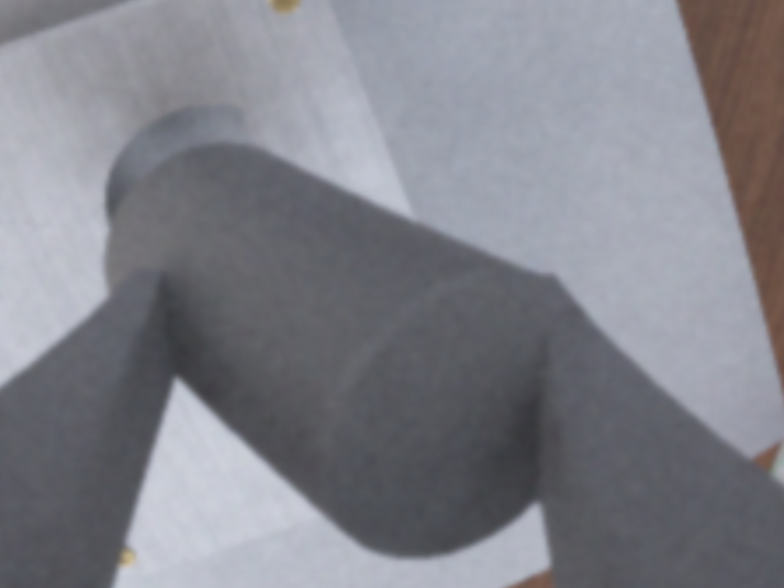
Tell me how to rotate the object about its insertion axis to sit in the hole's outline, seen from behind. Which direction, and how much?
Counterclockwise, 19 degrees
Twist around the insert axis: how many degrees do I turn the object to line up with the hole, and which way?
19°, counterclockwise
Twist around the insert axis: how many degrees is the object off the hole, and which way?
19°, clockwise
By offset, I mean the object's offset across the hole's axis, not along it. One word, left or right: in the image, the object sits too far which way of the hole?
left
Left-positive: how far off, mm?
1.4 mm
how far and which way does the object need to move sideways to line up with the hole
1.4 mm right
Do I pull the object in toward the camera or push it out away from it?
Push it out away from the camera, 3.0 mm.
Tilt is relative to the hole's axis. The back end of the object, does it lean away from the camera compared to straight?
No
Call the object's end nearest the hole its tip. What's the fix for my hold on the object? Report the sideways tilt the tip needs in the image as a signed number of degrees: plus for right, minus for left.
19°
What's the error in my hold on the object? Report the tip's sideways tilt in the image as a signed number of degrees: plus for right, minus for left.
-19°
